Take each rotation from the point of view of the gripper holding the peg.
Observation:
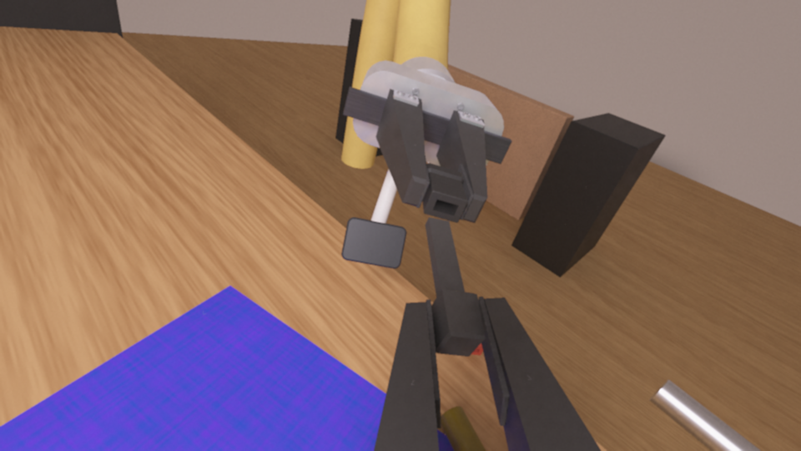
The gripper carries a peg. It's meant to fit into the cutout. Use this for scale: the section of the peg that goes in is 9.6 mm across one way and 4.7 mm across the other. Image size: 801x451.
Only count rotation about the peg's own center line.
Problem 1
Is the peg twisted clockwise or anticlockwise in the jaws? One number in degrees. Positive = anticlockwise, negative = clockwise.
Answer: -22
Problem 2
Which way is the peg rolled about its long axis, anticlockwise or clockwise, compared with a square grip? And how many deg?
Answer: Clockwise, 22°
